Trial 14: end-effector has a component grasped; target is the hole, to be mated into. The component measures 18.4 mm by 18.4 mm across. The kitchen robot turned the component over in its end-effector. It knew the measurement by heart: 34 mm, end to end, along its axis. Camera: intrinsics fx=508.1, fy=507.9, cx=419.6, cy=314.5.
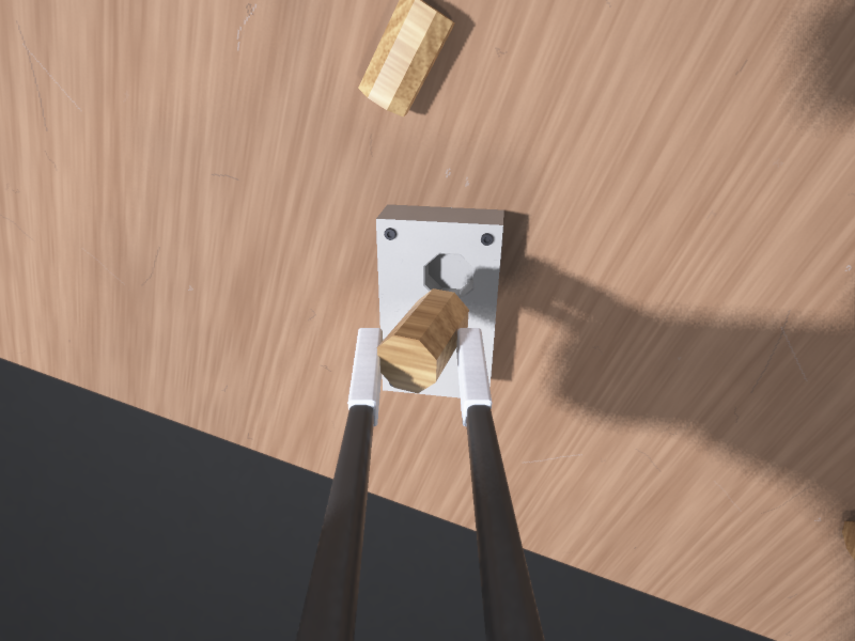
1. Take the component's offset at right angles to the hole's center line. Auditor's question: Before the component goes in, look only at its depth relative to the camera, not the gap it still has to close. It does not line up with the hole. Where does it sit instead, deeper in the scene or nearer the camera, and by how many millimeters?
Deeper in the scene, 1.3 mm
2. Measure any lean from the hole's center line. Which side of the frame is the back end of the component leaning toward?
Left
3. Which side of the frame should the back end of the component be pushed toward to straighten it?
Right
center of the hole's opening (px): [448, 277]
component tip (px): [442, 314]
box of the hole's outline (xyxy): [424, 254, 473, 300]
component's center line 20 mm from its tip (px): [422, 342]
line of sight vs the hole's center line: 24°
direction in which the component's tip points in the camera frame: [0.35, -0.43, 0.83]
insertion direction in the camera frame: [0.16, -0.46, 0.87]
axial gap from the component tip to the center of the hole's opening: 28.2 mm
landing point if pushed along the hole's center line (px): [451, 281]
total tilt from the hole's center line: 11°
